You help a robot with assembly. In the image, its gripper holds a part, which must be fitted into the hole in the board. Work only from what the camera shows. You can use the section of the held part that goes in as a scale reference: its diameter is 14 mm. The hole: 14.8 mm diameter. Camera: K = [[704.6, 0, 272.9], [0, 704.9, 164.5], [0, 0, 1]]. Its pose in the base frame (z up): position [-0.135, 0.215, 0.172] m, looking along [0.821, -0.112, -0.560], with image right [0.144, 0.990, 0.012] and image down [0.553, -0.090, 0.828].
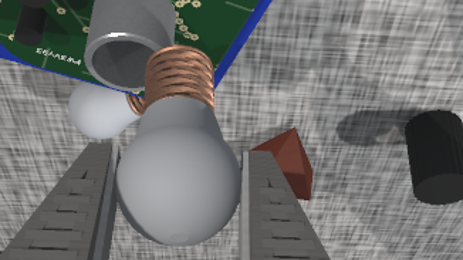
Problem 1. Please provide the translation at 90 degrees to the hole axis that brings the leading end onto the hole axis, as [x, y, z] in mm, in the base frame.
[0.5, -11.4, 0.0]
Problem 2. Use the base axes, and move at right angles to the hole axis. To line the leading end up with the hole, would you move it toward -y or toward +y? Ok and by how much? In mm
11.4 mm -y
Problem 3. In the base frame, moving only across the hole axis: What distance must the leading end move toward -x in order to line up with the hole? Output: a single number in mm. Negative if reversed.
-0.5
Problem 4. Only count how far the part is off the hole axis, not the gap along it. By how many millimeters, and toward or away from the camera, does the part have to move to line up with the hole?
4.4 mm away from the camera.
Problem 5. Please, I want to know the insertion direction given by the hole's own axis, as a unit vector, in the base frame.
[0.00, 0.00, -1.00]
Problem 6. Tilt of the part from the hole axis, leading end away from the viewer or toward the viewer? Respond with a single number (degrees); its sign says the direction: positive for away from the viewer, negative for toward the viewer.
2
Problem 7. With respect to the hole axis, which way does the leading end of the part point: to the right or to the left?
left
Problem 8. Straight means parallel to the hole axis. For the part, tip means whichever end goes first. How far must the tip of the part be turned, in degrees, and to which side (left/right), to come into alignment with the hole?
3 degrees, right
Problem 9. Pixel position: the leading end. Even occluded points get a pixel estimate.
(179, 67)
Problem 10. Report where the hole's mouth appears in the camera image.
(127, 65)
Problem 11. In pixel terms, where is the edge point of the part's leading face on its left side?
(146, 64)
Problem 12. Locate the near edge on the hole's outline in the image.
(129, 40)
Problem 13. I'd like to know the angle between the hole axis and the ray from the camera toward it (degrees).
49
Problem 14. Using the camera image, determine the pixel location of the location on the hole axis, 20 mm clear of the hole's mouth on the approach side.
(117, 142)
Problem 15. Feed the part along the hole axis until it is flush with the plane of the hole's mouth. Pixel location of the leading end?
(180, 57)
